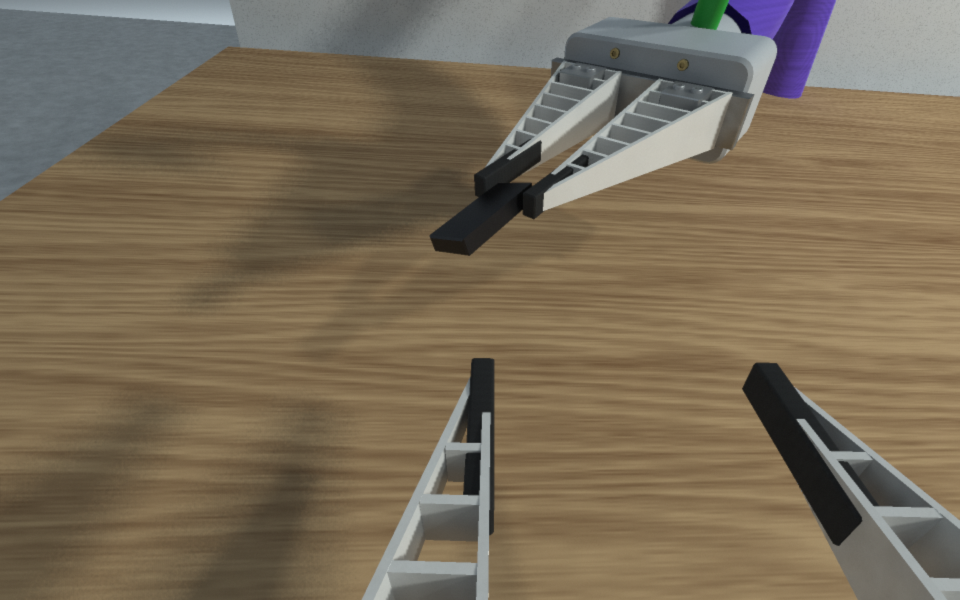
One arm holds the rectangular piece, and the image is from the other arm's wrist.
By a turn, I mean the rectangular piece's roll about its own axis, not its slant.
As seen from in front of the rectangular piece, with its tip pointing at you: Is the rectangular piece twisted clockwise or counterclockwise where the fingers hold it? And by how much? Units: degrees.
Counterclockwise, 17 deg

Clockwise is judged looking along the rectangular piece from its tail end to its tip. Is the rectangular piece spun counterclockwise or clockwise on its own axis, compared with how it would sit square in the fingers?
Clockwise
